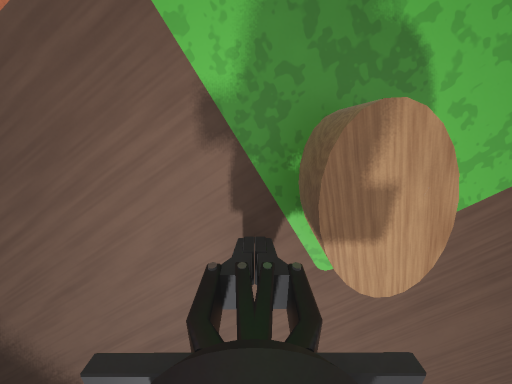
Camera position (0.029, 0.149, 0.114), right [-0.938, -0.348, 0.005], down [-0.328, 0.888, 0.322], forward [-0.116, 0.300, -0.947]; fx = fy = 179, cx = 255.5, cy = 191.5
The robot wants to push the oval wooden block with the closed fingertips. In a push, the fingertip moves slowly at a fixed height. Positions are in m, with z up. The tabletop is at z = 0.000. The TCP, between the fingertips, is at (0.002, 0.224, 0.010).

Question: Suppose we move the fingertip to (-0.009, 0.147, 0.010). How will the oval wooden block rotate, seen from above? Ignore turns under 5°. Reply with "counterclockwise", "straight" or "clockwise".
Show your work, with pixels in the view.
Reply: The push goes from (254, 252) to (318, 152).
In the view, it goes mostly up.
The center of mass is at (363, 200). Projected to the push's height, it's at (354, 195).
The push's line passes left of the center of mass.
Pushing up, left of the center of mass, turns it clockwise.
Answer: clockwise
